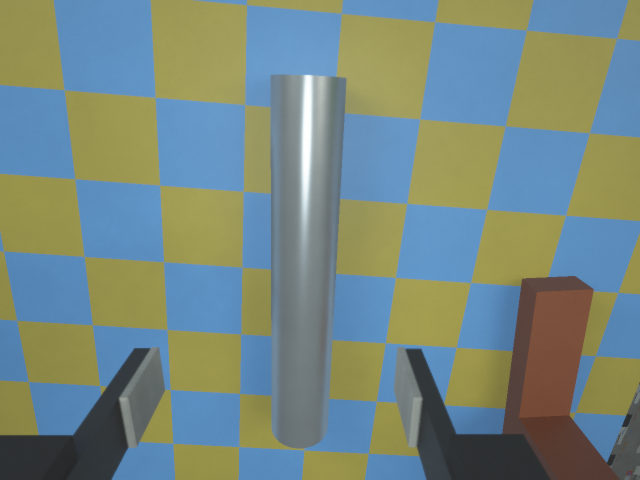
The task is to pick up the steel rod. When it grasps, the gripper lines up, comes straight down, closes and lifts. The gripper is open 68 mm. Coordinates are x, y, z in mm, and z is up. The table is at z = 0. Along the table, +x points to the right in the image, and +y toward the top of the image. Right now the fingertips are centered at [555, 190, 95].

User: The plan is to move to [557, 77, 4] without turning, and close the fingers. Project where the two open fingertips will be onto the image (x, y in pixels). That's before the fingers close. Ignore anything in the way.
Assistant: [243, 432] and [358, 432]

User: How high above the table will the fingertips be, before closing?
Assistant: 4 mm

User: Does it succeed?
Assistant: No

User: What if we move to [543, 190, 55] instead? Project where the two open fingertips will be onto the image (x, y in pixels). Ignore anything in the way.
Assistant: [165, 303] and [344, 304]
